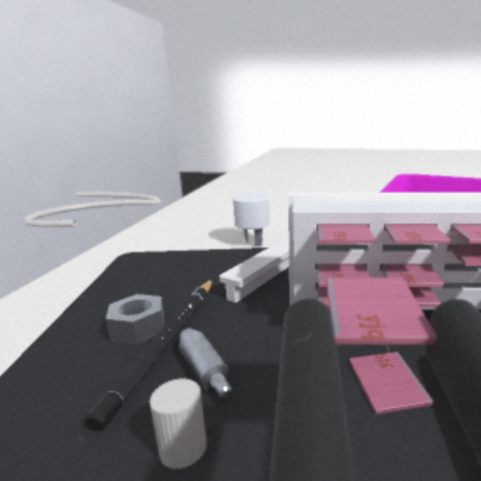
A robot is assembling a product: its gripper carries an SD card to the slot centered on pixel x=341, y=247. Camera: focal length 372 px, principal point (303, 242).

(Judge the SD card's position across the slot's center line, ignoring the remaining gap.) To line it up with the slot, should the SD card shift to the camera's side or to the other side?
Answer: the other side

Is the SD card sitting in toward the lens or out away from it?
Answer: in

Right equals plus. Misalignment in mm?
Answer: 4.6 mm

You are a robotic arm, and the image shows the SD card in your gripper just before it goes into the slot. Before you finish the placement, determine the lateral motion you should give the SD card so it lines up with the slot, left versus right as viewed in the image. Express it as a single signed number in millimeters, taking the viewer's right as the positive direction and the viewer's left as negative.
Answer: -4.6 mm

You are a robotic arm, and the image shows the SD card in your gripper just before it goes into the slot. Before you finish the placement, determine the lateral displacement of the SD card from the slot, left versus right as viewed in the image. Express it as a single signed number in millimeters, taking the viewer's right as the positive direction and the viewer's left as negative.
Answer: +4.6 mm
